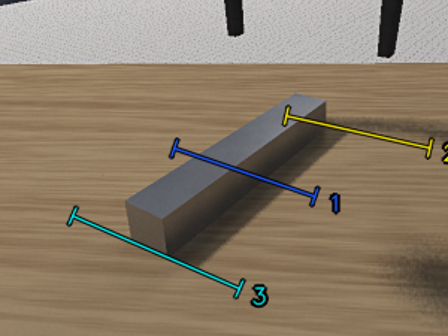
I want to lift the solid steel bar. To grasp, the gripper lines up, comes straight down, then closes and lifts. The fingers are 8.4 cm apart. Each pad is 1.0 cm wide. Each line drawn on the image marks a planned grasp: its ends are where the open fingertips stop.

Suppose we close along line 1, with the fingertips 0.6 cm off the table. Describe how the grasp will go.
It's held firmly, and lifts cleanly.
